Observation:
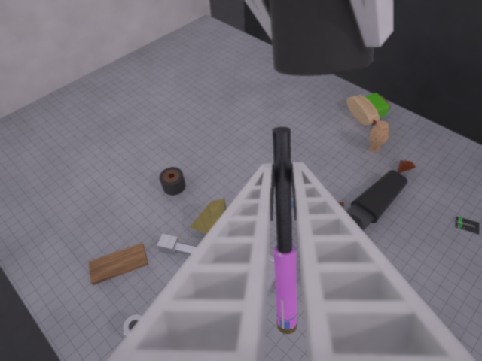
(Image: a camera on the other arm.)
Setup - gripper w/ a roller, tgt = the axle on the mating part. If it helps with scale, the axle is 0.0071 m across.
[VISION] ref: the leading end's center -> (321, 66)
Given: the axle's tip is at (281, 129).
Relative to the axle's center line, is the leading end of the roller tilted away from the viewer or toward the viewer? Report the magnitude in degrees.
Toward, 1°
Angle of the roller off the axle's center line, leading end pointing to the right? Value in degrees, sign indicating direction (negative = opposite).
2
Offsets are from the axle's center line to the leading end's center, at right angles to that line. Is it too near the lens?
Yes
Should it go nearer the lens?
No
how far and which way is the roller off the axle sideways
13.9 mm right
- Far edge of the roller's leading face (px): (319, 58)
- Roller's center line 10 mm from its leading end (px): (321, 31)
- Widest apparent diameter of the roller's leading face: 99 px
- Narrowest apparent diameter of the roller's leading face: 18 px
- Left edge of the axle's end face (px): (272, 130)
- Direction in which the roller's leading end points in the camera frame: [0.10, 0.89, 0.44]
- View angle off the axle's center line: 69°
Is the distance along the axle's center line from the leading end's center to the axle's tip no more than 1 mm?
No
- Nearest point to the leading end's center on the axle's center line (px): (279, 59)
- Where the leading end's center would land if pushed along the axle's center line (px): (319, 144)
